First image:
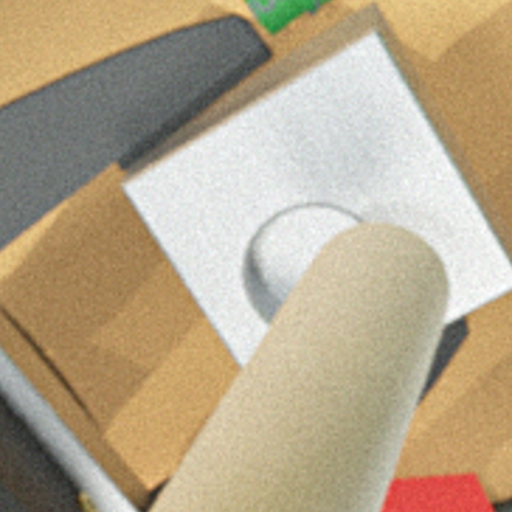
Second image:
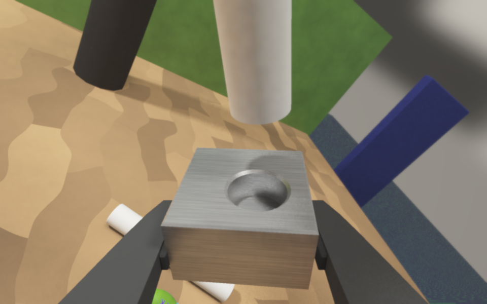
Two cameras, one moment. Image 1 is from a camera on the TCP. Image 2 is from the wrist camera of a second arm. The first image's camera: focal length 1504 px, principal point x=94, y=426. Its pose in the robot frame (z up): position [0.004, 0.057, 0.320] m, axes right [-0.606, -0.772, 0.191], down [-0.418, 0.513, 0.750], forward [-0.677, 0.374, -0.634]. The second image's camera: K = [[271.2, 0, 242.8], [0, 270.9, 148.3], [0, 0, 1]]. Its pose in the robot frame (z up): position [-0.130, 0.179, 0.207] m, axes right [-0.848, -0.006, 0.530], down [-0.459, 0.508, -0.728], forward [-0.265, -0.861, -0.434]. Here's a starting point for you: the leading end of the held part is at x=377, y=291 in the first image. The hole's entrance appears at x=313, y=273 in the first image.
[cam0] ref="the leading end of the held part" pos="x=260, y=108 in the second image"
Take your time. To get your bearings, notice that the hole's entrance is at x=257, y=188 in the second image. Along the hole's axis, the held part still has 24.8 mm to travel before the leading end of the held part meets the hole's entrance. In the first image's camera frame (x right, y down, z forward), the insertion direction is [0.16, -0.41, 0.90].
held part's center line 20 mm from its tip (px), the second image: x=255, y=46
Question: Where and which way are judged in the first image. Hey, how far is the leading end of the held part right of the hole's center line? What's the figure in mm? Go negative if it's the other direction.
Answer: 9.4
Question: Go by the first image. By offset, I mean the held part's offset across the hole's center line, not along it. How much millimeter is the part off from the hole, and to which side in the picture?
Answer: 9.4 mm to the right
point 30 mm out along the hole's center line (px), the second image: x=259, y=105
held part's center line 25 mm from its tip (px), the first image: x=346, y=355
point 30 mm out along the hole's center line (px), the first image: x=306, y=342
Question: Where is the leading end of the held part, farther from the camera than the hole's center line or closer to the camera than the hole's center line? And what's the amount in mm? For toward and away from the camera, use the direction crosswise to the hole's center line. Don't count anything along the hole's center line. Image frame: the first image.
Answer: 5.9 mm closer
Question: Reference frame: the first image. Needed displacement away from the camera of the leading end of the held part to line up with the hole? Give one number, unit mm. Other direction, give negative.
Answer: 5.9
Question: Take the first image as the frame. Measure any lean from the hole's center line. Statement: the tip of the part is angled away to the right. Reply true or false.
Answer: true
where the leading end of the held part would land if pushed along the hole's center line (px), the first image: x=376, y=238
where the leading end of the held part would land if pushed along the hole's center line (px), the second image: x=258, y=169
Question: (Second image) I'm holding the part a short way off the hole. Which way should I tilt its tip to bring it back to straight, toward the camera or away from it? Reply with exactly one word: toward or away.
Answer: toward
